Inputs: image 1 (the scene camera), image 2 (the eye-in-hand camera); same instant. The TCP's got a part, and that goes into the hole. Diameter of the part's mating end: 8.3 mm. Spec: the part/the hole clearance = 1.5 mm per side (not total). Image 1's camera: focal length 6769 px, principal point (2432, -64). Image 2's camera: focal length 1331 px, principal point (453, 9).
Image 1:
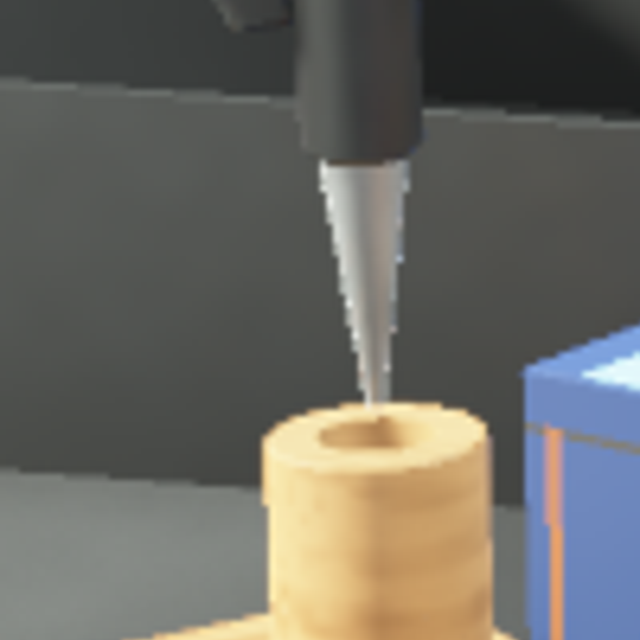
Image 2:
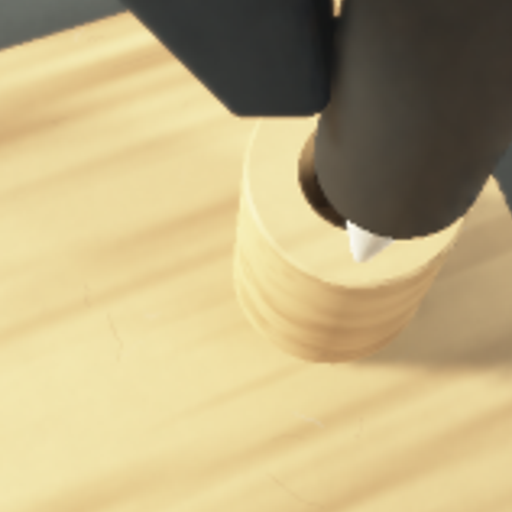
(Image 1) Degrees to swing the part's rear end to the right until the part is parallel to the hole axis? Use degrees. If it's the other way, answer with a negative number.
1

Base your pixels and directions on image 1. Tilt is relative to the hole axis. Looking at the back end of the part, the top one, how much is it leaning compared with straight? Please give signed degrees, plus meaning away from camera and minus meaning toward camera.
-4°

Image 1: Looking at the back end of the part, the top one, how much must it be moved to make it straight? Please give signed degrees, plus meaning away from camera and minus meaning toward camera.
+4°

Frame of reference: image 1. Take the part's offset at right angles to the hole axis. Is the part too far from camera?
No

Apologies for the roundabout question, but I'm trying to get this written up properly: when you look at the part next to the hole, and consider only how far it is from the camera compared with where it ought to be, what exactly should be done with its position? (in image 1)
Move it farther from the camera

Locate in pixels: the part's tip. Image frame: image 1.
(376, 409)

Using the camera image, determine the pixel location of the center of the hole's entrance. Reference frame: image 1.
(376, 434)

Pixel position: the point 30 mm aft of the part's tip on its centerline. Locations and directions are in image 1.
(361, 112)

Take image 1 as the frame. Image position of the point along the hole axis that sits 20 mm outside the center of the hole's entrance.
(370, 237)

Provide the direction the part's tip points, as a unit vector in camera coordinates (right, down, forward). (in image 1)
[-0.04, 0.96, 0.29]

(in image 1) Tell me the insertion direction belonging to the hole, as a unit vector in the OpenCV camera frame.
[-0.04, 0.97, 0.23]

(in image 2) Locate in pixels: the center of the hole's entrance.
(361, 171)

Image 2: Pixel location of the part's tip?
(362, 253)

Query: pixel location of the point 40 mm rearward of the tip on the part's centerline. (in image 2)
(429, 82)

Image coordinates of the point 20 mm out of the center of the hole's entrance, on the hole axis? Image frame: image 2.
(391, 79)

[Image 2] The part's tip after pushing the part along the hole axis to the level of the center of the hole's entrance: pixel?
(355, 272)

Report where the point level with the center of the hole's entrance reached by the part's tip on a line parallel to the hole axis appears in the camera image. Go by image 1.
(377, 463)

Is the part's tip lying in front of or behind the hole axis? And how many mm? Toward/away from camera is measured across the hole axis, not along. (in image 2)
in front, 8.9 mm

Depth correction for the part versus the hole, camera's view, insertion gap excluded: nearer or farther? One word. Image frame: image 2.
farther
